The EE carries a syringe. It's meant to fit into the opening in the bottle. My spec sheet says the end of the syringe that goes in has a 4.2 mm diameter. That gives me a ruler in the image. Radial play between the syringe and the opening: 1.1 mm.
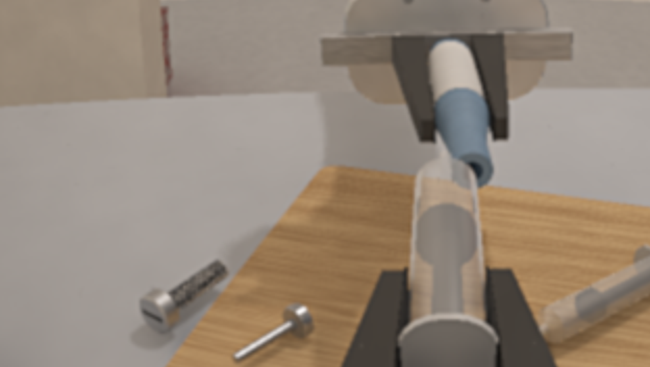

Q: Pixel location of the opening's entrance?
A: (472, 171)

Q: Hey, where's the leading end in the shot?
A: (445, 156)

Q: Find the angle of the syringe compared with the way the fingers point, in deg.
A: 8.8 degrees

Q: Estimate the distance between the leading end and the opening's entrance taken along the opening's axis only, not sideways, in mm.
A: 0.2 mm

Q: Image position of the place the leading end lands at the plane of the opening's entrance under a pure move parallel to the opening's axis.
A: (445, 155)

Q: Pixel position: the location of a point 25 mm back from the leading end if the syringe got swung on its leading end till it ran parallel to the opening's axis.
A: (451, 196)

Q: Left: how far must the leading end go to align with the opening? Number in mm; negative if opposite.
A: -7.0

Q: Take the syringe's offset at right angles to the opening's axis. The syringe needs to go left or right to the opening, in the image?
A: Right

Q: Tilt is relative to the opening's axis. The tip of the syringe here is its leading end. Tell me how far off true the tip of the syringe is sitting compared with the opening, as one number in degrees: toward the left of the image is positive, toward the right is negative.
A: -3.3°

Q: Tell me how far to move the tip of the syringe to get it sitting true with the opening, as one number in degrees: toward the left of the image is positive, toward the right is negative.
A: 3.3°

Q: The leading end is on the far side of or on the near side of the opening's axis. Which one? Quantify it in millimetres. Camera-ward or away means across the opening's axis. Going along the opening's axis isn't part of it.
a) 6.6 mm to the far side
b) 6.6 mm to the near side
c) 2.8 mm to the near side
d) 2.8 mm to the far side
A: b

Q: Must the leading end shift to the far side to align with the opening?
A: Yes

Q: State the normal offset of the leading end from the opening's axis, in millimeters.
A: 9.6 mm
